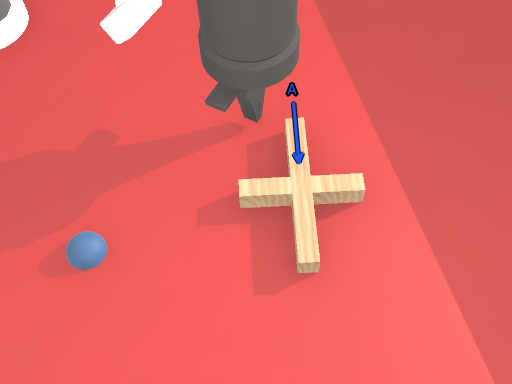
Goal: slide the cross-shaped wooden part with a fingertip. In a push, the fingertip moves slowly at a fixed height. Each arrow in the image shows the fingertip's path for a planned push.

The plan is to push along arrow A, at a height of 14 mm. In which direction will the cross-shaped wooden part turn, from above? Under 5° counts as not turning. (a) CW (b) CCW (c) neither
c
